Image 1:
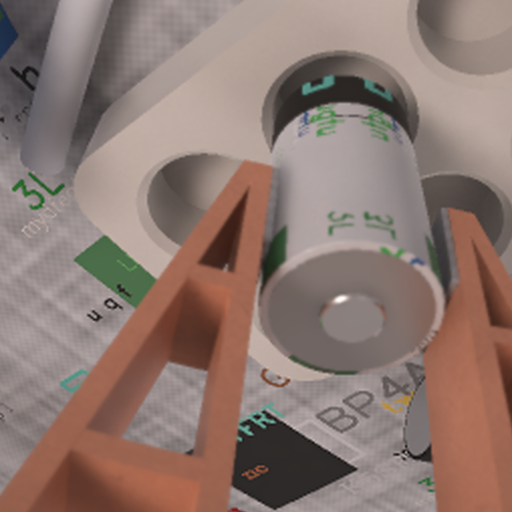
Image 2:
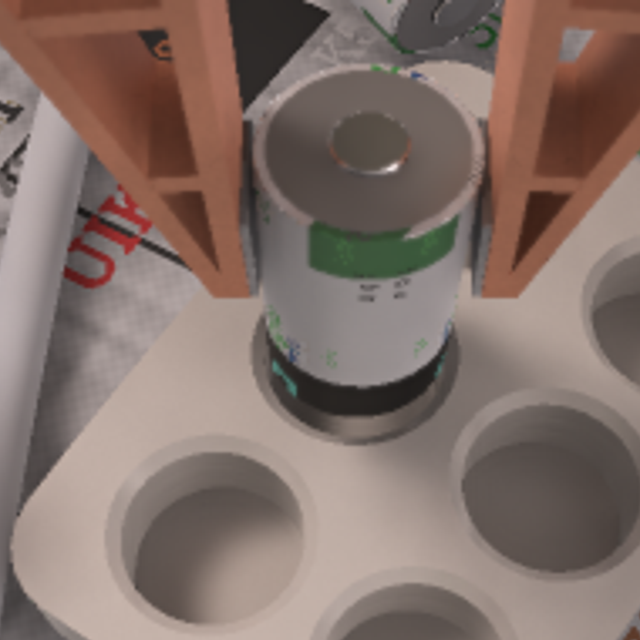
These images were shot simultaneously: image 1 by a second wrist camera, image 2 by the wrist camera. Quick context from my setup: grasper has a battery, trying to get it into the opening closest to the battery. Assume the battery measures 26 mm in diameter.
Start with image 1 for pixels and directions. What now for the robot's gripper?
It's lined up and straight, so slide it straight in.
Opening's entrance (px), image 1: (340, 121)
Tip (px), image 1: (341, 135)
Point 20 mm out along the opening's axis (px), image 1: (342, 179)
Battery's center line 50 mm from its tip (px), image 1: (352, 314)
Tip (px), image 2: (356, 339)
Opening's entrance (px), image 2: (355, 351)
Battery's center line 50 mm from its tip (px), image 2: (369, 147)
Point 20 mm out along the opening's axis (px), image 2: (358, 290)
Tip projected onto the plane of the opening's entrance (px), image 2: (356, 352)
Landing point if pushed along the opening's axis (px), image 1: (340, 122)
